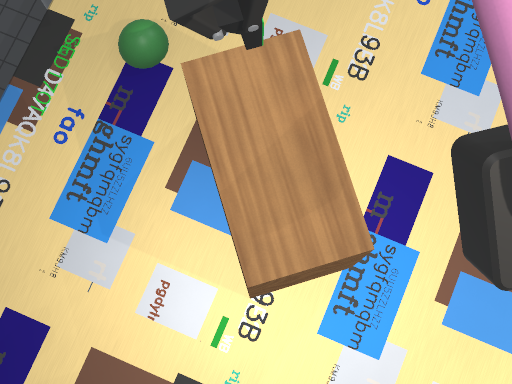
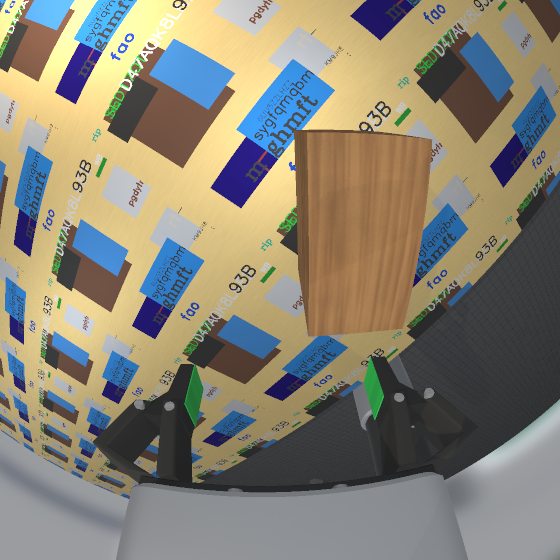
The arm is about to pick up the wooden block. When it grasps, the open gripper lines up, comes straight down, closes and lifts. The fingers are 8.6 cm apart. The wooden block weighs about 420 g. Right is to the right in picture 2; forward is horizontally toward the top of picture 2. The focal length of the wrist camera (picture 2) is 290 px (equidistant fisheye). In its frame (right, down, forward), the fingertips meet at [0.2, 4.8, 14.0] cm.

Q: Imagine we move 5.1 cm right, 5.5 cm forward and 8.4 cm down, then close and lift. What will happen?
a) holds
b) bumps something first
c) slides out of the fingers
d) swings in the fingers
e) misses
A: a

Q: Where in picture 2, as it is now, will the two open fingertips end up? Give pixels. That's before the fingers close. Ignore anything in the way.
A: [292, 217] and [414, 217]
